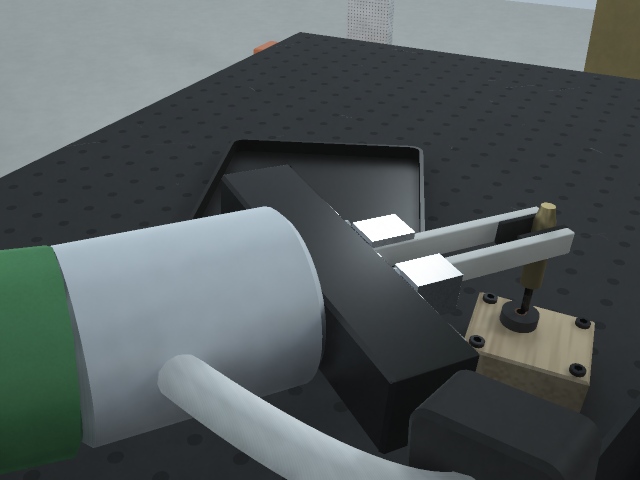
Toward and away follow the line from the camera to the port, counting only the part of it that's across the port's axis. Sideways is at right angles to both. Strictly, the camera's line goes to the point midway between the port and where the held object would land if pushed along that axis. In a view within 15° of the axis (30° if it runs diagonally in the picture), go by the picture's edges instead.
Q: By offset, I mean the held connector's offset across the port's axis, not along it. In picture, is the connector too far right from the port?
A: Yes

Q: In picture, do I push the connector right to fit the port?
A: No

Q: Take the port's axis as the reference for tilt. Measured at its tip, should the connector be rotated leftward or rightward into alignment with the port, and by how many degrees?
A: Leftward, 2.0°

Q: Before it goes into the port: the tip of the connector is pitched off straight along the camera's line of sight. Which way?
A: Toward the lens
